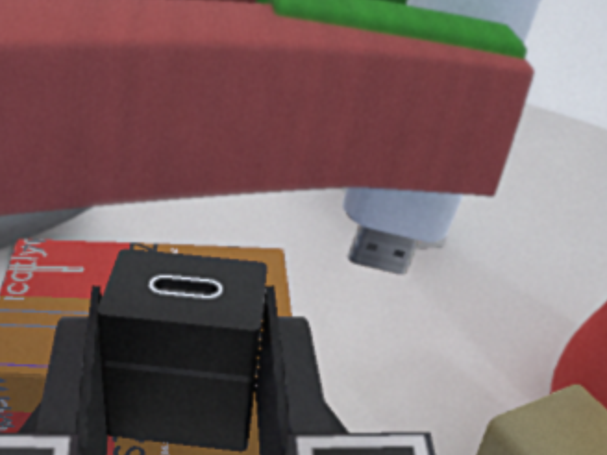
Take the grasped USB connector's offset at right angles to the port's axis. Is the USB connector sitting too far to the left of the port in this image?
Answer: No
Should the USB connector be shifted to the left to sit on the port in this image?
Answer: Yes
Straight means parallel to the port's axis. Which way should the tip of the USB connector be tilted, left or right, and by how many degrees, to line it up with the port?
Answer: Right, 9.2 degrees
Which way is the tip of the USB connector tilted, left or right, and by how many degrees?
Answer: Left, 9.2 degrees
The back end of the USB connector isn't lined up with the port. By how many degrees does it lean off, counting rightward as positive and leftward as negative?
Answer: +9.2°
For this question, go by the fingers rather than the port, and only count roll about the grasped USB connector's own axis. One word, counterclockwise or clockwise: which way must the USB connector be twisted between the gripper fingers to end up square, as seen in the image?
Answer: counterclockwise
